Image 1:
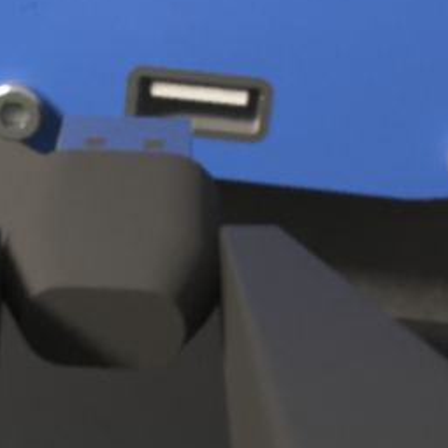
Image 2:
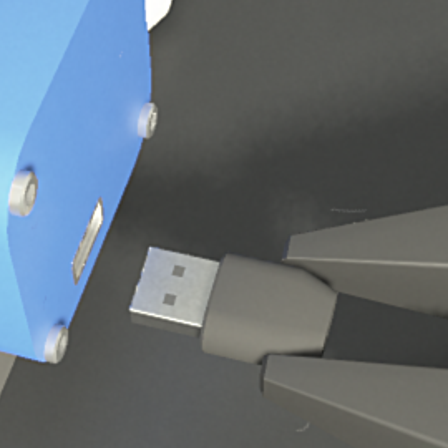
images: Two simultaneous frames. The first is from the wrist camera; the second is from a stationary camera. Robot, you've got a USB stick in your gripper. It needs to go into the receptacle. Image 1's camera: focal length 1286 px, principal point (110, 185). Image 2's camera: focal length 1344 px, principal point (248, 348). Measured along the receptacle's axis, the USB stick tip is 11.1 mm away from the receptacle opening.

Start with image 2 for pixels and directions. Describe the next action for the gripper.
Twist the USB stick 4 degrees clockwise, as seen from its rear end. Shift the USB stick 4.8 mm toward the top of the picture and 4.0 mm further from the camera. Then guide it straight in.
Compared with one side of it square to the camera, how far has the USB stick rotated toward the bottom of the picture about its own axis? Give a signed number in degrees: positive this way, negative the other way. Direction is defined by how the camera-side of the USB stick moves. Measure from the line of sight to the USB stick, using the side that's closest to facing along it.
-27
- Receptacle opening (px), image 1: (198, 104)
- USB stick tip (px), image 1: (128, 137)
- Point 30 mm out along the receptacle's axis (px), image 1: (183, 258)
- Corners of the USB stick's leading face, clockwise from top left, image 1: (64, 113), (193, 117), (192, 160), (65, 156)
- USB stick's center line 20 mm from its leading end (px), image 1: (113, 249)
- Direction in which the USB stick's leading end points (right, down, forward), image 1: [0.07, -0.48, 0.88]
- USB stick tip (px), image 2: (140, 284)
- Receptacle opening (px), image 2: (88, 240)
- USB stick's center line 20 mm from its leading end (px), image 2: (261, 311)
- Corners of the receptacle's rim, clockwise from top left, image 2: (99, 201), (101, 219), (76, 280), (73, 263)
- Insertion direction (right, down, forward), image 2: [-0.96, -0.24, 0.12]
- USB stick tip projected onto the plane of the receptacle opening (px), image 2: (75, 267)
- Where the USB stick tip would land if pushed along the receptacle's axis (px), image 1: (138, 89)
